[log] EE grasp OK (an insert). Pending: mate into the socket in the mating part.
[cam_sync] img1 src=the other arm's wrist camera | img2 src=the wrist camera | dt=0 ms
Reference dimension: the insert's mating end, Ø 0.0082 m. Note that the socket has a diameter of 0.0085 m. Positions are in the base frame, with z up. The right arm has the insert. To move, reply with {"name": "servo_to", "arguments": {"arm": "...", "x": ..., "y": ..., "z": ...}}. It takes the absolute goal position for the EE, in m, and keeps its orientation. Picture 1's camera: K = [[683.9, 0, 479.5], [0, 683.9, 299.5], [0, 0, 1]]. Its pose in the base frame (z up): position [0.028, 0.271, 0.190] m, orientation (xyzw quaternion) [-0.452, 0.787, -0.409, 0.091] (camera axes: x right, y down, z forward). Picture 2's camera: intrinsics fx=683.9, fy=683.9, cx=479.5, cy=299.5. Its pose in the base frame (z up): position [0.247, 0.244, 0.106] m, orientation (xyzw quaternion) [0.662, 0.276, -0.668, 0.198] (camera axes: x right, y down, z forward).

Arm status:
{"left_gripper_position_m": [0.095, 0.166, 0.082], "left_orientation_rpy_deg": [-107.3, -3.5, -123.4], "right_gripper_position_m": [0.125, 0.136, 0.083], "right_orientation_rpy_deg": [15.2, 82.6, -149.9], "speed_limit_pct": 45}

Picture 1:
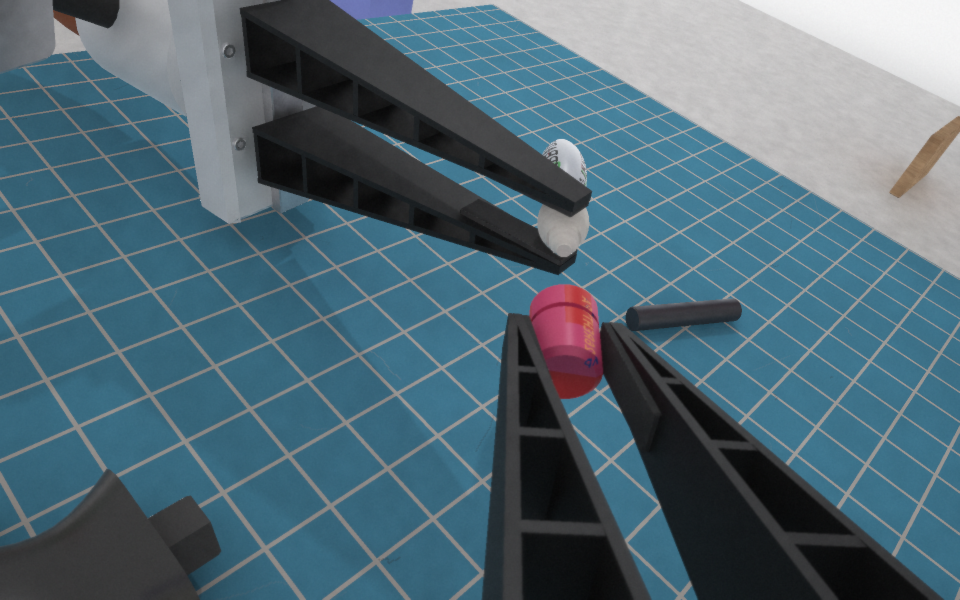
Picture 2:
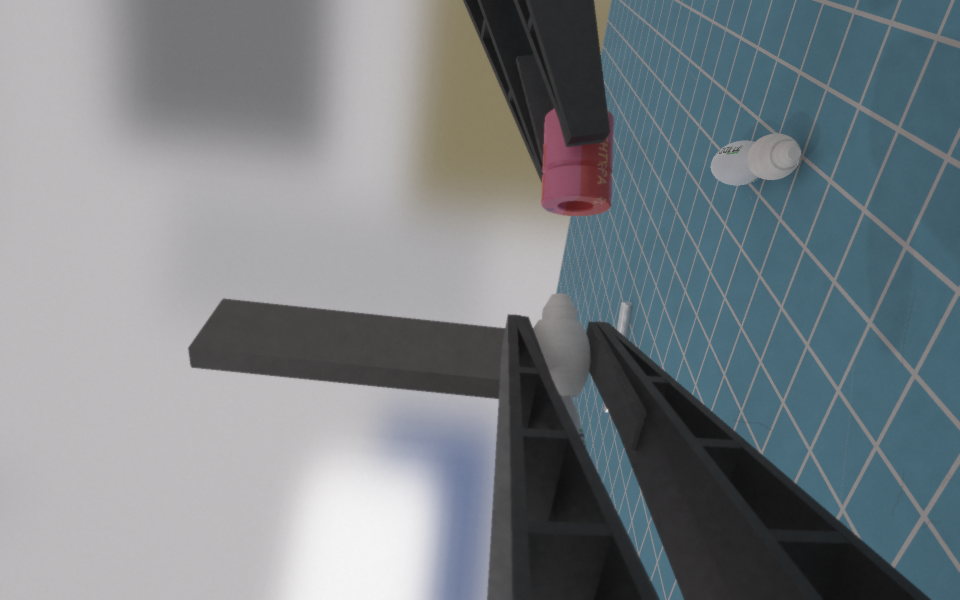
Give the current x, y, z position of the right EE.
[0.125, 0.136, 0.083]
